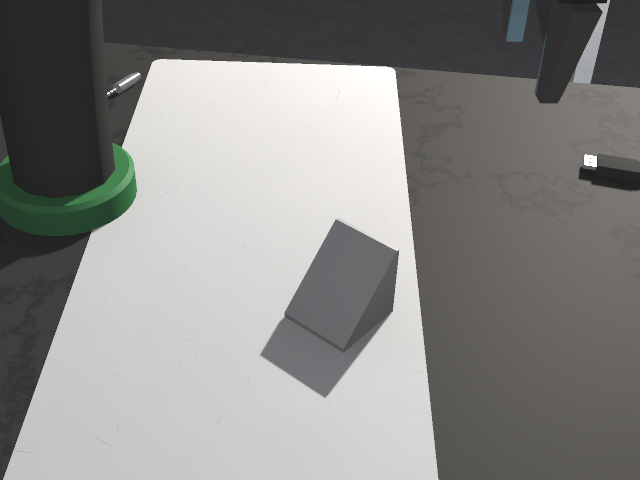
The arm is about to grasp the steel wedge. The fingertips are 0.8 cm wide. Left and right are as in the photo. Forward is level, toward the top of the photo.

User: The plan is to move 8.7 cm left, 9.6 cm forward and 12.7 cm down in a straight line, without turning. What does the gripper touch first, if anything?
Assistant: Nothing
